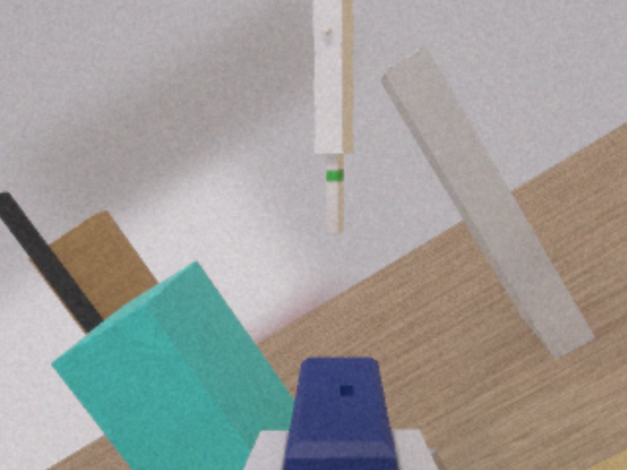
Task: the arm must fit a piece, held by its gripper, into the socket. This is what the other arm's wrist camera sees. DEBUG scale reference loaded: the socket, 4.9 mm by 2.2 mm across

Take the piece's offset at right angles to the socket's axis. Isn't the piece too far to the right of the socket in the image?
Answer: No
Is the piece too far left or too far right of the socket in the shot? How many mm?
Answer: Left, 1.6 mm
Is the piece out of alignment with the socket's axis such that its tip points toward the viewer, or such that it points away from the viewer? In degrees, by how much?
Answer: 0°
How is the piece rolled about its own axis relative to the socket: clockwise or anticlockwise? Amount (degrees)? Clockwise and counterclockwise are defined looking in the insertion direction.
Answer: Can't tell exactly from this view: probably between 42° clockwise and 9° clockwise. I'd look again from closer, or from another side.
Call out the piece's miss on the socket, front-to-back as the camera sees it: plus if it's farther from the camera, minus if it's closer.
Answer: -1.9 mm
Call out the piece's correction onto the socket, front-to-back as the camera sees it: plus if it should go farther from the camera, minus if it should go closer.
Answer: +1.9 mm
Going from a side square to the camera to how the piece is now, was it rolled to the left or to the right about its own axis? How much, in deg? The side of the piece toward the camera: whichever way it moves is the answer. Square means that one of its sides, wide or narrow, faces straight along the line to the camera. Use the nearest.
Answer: Unclear from this view: somewhere between 44° left and 10° left. A closer look or another angle would help.
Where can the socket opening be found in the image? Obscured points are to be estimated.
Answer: (346,390)
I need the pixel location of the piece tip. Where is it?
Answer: (335,232)
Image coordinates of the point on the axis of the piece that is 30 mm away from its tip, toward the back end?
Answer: (334,38)
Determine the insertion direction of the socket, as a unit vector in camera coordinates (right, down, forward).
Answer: [0.01, 0.99, 0.15]
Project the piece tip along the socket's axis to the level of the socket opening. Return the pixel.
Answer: (336,395)
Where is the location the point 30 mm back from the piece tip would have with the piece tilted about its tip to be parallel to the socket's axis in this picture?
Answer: (334,38)
